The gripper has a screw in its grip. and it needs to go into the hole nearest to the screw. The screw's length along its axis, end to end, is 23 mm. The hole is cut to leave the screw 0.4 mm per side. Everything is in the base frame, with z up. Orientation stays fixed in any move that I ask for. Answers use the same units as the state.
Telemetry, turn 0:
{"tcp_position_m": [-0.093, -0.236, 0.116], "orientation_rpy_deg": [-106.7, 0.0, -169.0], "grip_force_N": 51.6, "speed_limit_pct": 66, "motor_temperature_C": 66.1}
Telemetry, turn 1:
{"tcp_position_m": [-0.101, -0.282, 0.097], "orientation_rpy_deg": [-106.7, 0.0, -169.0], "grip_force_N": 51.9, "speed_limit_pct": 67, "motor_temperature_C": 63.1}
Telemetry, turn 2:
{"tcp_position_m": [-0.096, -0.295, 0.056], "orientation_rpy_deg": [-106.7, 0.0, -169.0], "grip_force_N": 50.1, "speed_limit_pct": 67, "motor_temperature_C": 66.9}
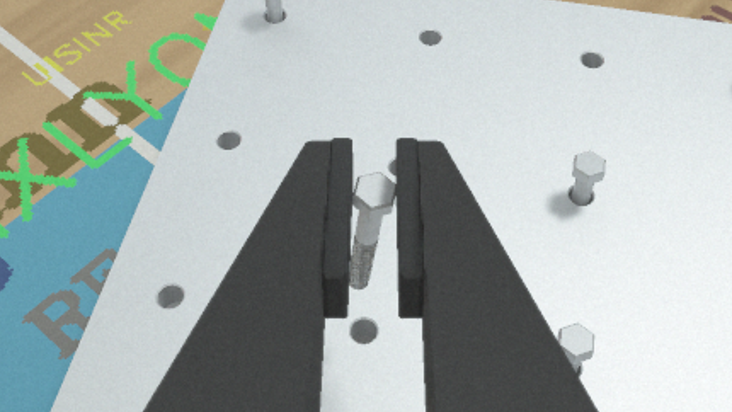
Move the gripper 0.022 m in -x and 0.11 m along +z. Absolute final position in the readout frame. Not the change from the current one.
[-0.118, -0.295, 0.166]
